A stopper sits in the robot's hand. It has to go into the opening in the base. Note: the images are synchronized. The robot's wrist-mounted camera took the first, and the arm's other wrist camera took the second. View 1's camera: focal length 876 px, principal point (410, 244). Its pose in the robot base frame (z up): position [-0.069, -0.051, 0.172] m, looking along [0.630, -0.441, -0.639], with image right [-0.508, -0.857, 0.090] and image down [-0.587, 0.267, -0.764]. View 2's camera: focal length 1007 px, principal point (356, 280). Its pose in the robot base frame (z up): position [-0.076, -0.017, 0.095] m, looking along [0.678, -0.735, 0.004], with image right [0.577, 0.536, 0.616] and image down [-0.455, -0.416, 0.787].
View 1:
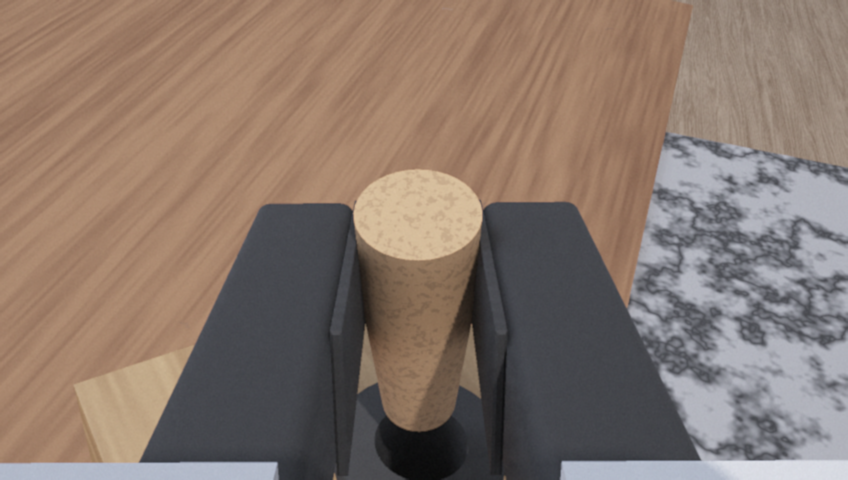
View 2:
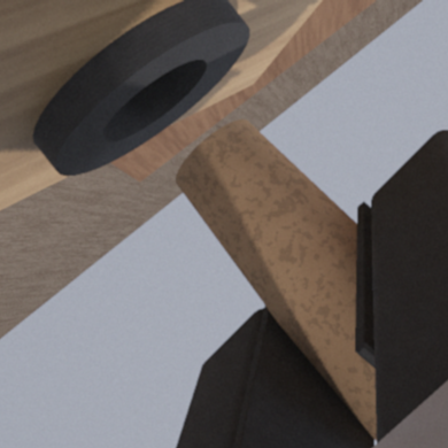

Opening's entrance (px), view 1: (421, 441)
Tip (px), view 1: (418, 399)
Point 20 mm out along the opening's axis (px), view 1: (436, 349)
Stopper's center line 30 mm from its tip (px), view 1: (418, 259)
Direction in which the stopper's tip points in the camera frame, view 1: [0.01, 0.68, 0.73]
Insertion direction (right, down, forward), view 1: [-0.09, 0.76, 0.64]
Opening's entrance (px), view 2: (155, 101)
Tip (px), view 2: (213, 153)
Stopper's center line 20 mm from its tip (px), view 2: (331, 287)
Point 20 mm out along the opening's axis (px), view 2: (267, 244)
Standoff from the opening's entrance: 8 mm
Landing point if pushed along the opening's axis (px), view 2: (167, 94)
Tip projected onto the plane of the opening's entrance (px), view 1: (413, 435)

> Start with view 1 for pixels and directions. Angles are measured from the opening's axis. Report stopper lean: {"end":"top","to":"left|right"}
{"end":"top","to":"left"}

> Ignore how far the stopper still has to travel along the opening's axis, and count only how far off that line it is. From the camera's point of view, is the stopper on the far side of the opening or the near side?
The far side

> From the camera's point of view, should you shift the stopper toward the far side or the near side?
The near side

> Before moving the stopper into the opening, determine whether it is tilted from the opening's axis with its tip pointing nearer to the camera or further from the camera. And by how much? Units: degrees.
Further, 8°

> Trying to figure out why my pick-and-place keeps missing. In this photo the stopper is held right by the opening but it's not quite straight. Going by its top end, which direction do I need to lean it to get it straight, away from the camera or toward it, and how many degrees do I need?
Away from the camera, 8°

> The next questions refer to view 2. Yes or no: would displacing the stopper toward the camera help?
Yes

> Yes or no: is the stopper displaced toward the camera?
No
